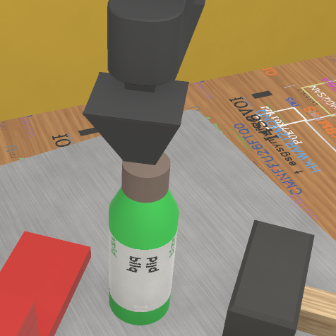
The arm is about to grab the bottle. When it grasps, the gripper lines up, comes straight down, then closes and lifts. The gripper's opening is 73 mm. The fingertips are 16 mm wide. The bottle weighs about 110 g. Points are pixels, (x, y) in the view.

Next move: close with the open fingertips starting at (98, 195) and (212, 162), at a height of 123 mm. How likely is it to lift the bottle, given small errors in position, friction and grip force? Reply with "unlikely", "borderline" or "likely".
borderline
